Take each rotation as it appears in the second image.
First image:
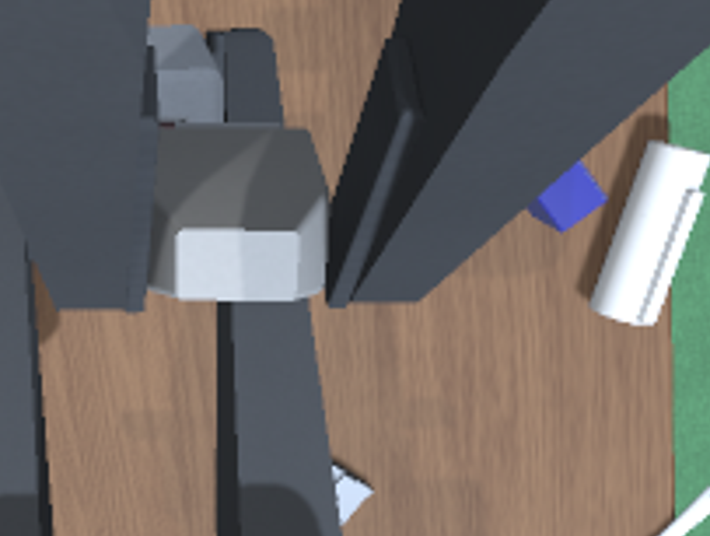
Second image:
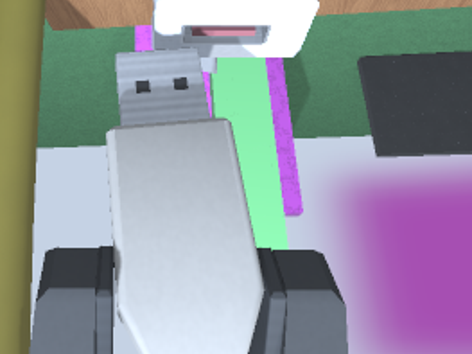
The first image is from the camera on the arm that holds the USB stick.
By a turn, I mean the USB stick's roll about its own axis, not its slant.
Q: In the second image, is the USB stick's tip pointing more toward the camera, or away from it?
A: away

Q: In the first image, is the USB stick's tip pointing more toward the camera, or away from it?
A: away
